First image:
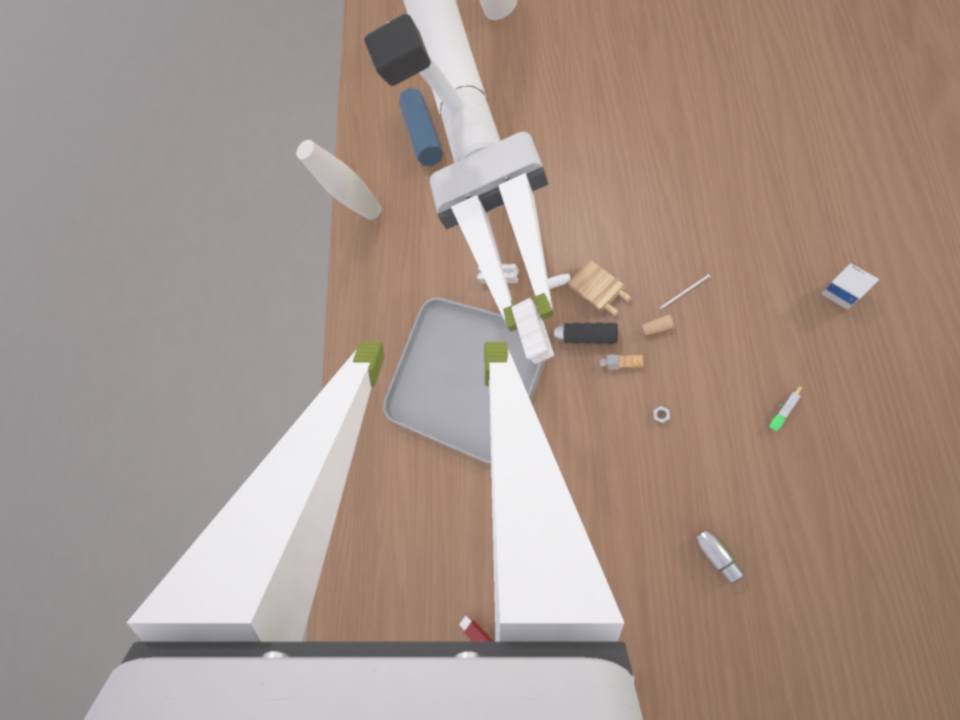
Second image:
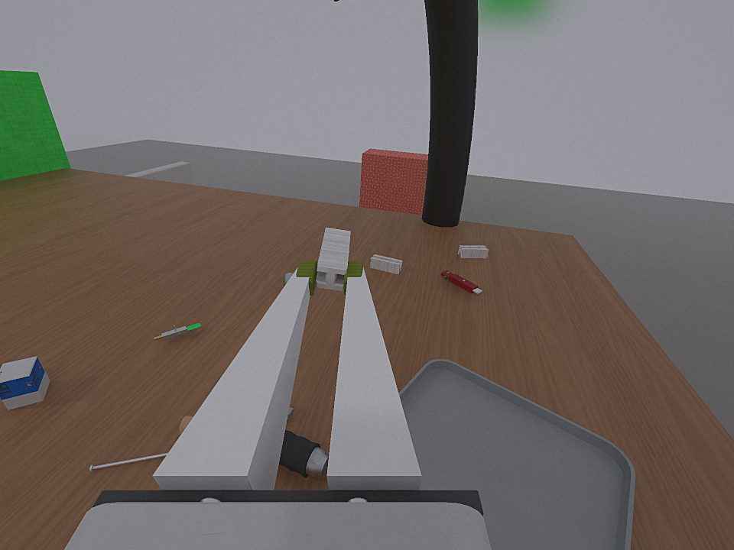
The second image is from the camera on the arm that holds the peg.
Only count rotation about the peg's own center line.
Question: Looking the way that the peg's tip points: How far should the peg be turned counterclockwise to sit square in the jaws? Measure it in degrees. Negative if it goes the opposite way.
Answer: +10

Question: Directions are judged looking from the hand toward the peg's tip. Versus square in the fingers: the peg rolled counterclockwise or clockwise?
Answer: Clockwise

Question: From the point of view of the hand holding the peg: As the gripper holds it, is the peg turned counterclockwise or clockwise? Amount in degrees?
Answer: 10° clockwise

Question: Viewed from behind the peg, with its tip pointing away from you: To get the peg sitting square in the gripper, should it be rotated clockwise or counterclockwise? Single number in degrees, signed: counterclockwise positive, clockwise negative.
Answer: +10
